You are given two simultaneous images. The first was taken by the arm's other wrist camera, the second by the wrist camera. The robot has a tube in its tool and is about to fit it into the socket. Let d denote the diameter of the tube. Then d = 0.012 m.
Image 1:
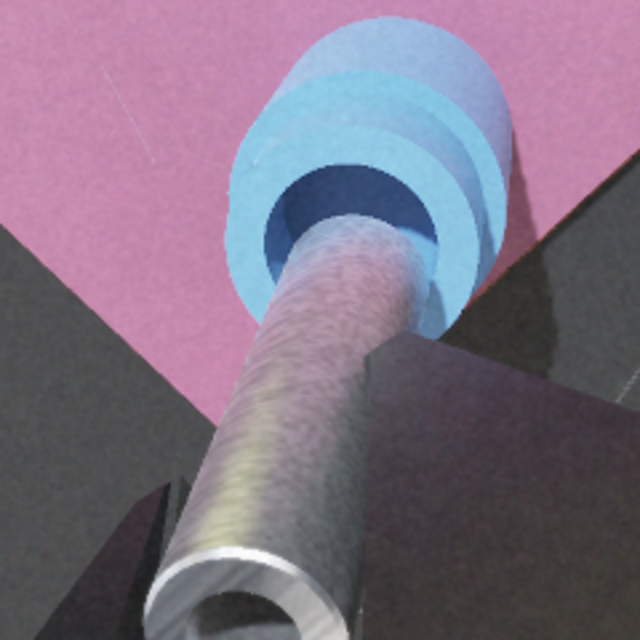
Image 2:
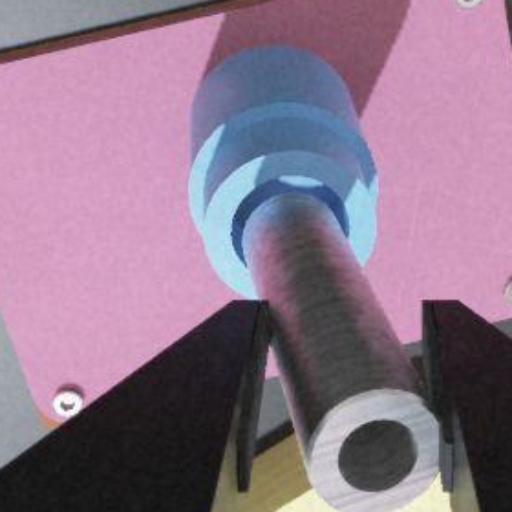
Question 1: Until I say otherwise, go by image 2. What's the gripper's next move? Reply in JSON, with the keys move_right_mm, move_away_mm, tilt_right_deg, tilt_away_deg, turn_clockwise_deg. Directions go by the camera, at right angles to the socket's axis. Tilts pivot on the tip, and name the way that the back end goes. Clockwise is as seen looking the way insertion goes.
{"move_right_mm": 0.1, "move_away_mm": 1.6, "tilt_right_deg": -5, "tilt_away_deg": 4, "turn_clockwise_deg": 0}

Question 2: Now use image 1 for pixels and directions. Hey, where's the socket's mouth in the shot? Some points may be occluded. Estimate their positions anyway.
(350, 247)

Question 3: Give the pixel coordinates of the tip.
(356, 281)

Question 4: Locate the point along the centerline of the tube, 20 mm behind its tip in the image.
(317, 406)

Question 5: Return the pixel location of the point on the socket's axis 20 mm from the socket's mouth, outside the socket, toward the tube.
(317, 336)

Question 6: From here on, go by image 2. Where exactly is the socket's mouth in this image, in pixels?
(290, 230)

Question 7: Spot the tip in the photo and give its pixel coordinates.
(291, 238)

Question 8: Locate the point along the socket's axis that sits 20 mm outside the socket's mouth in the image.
(304, 314)

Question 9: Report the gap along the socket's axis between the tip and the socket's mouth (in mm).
5

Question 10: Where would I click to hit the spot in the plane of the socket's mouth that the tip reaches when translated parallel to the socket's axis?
(287, 219)

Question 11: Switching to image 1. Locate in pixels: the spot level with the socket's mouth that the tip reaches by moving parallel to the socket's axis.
(363, 260)

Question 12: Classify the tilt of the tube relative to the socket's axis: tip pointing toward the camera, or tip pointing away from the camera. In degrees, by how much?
6° toward

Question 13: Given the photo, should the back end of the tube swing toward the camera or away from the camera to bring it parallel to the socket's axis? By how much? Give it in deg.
6° toward
